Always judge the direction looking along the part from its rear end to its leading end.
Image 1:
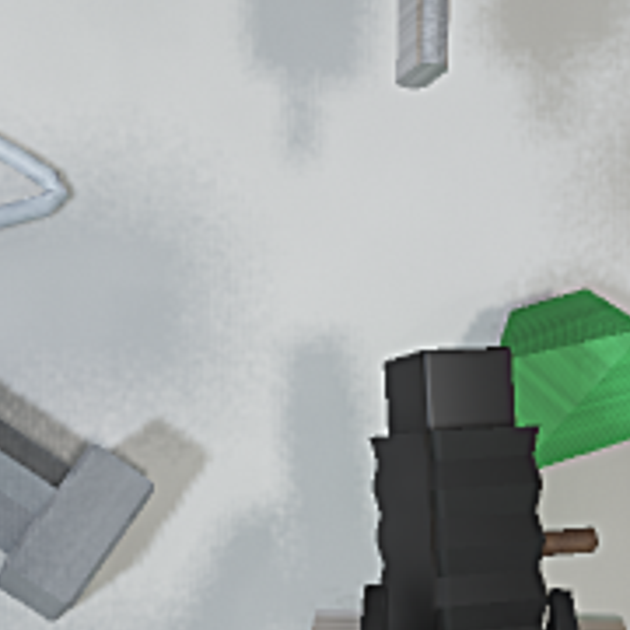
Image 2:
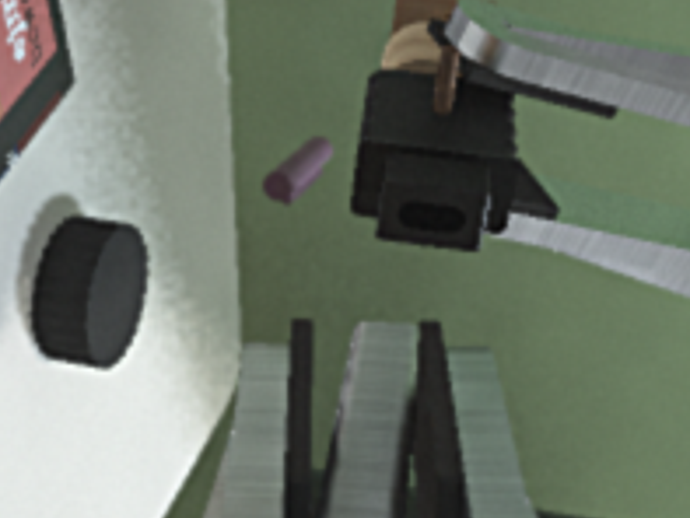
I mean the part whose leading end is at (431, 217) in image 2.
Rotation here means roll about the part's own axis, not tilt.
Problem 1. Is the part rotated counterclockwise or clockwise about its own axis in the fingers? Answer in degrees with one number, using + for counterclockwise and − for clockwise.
-17
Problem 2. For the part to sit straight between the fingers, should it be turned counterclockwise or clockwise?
Counterclockwise
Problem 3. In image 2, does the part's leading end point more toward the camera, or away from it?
Toward
